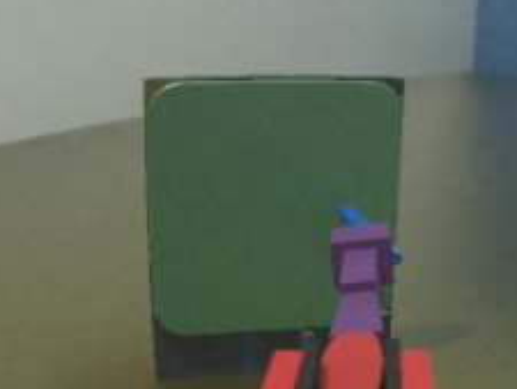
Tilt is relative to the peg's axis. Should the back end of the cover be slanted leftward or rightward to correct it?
It should be slanted rightward.
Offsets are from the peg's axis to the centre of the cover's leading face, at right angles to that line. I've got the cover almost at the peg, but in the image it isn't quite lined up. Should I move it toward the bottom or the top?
bottom
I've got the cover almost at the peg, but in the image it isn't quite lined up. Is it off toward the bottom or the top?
top
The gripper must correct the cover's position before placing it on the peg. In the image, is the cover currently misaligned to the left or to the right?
To the left
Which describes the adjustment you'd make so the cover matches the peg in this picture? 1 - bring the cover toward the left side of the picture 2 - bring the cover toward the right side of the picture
2
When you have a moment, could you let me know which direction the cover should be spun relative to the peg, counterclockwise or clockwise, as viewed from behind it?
Clockwise
